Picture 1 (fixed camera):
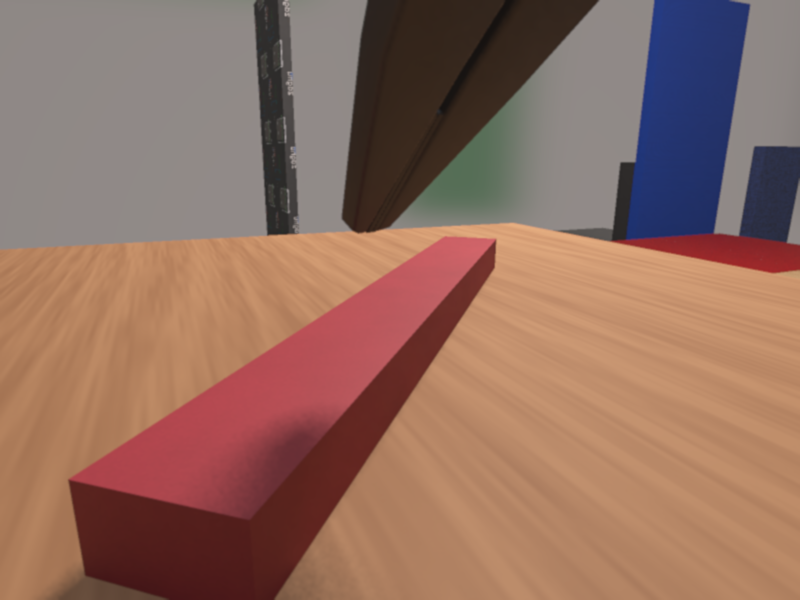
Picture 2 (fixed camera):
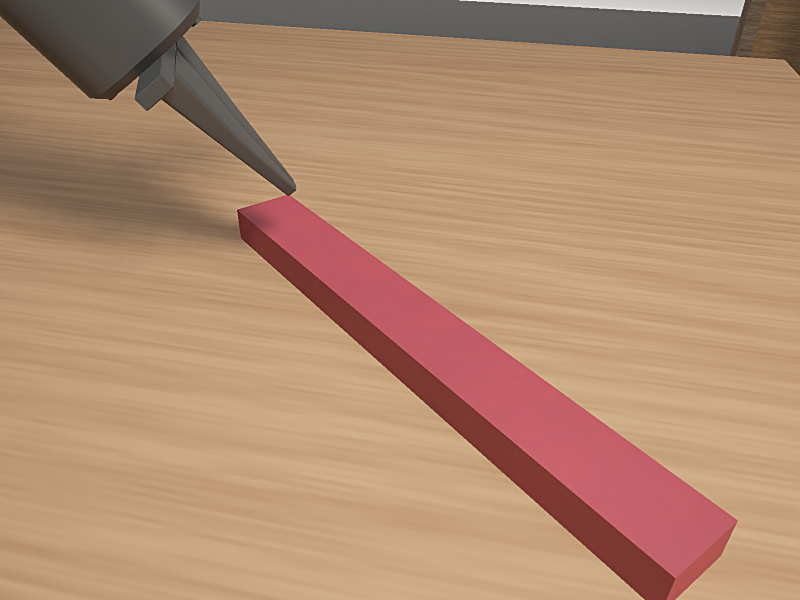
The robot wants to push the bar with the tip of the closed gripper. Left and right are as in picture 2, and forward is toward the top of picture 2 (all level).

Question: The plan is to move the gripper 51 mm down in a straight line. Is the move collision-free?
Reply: No
